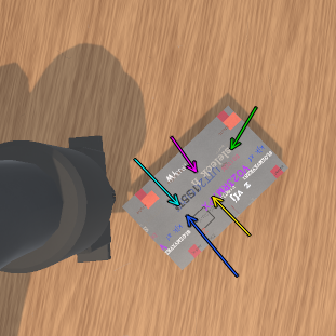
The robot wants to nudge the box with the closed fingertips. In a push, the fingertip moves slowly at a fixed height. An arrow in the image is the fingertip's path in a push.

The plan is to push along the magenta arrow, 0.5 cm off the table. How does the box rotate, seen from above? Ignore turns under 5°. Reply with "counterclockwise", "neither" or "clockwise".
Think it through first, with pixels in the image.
The push goes from [171, 137] to [195, 171].
In the image, it goes mostly down.
The center of mass is at [206, 186].
The push's line passes through the center of mass.
Pushing down, through the center of mass, slides it with almost no turn.
Answer: neither
